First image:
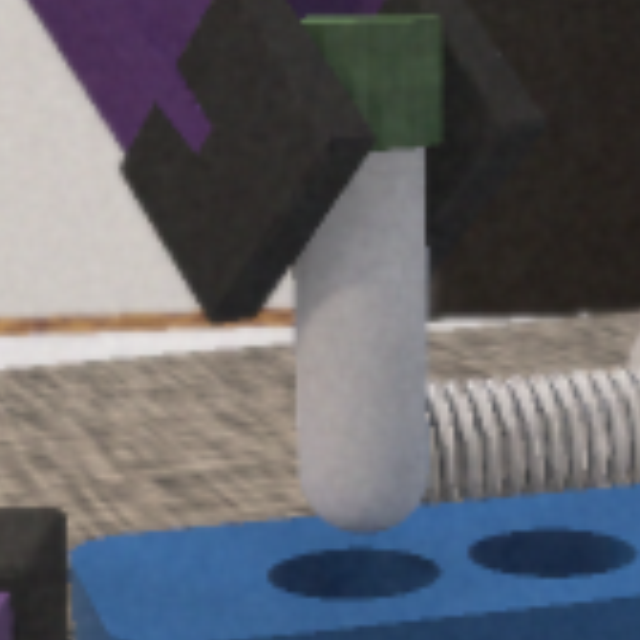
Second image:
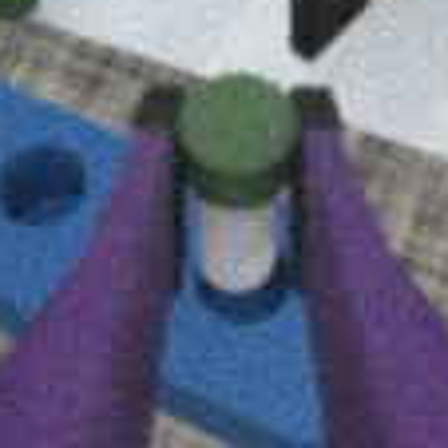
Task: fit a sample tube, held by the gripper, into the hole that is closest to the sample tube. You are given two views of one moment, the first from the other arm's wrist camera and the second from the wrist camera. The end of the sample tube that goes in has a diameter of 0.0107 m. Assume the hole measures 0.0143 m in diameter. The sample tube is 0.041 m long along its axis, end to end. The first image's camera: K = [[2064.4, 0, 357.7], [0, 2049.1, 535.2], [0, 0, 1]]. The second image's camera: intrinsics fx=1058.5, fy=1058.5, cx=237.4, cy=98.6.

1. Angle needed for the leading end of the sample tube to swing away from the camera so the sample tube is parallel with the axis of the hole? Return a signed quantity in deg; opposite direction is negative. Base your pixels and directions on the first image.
0

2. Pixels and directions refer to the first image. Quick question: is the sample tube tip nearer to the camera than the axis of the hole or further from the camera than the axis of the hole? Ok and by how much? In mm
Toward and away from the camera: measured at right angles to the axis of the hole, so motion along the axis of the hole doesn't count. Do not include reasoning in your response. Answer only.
further, 1 mm

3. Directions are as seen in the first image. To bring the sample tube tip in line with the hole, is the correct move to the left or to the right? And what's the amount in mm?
left, 1 mm

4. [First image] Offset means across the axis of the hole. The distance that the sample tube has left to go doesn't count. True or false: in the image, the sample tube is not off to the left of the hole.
True
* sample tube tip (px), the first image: (365, 530)
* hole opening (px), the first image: (354, 573)
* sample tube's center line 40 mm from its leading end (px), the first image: (353, 34)
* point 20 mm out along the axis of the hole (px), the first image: (348, 335)
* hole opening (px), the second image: (244, 277)
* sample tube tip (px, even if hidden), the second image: (236, 267)
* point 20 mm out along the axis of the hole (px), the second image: (246, 218)
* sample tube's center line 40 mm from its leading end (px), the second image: (237, 125)
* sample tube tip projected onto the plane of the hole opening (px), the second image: (236, 276)
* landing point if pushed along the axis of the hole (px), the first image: (366, 570)
